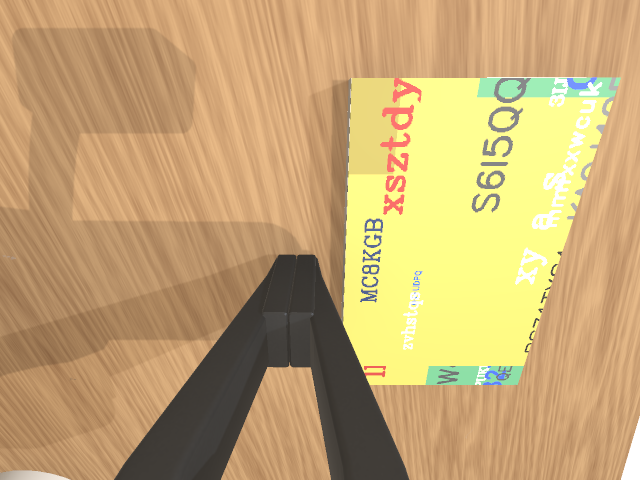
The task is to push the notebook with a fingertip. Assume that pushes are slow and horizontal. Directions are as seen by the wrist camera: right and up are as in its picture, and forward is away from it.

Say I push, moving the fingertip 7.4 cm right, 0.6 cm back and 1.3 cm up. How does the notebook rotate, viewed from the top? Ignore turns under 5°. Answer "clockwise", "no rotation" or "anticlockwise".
no rotation
